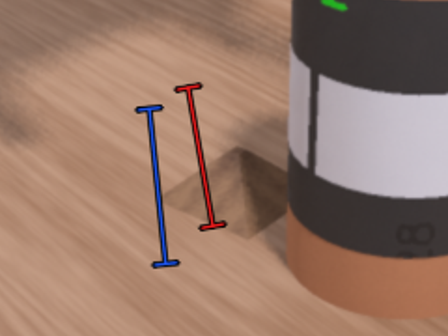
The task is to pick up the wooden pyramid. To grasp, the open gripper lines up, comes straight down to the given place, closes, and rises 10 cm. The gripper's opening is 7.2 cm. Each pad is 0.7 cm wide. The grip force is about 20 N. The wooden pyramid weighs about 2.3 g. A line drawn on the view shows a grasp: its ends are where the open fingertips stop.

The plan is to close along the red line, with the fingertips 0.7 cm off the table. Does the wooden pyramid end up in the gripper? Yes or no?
No
